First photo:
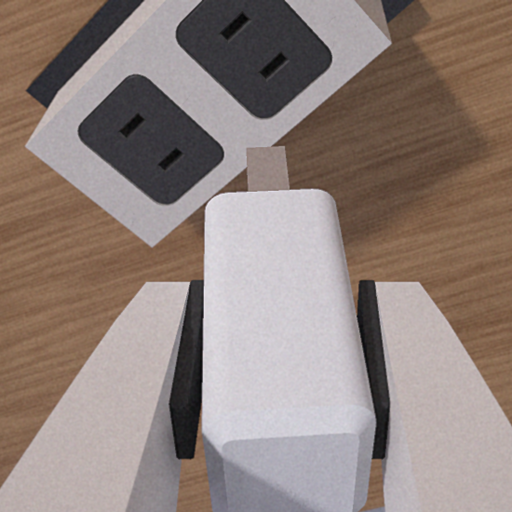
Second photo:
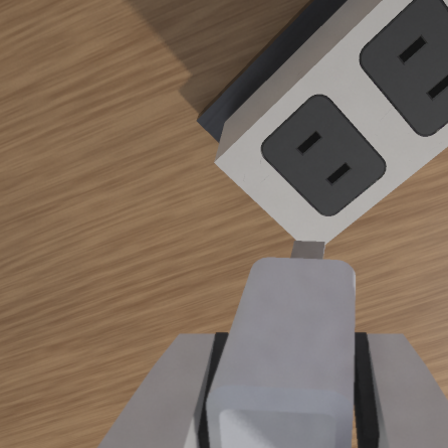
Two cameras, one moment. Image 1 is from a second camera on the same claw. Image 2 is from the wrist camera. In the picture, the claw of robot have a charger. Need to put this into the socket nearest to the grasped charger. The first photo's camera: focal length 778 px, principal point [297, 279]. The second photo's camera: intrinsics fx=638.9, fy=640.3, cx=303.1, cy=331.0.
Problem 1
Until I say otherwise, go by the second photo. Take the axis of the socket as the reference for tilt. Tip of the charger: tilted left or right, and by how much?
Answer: Right by 4.3°
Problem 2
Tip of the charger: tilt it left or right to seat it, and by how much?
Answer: Left by 4.3°
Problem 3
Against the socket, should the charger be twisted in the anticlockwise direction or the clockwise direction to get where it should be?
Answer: anticlockwise
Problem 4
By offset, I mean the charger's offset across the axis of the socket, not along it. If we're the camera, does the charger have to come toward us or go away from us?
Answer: away from us
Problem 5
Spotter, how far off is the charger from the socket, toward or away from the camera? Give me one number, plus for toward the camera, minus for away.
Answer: +0.7 mm
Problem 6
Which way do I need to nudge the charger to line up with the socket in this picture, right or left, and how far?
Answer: Right, 4.9 mm
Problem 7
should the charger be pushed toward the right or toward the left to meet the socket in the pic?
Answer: toward the right
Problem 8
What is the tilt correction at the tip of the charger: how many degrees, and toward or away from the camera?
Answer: 6.4° toward the camera
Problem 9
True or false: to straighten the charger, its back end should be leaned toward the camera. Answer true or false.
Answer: false
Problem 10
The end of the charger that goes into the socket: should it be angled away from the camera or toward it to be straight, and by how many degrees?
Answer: Toward the camera, 6.4°
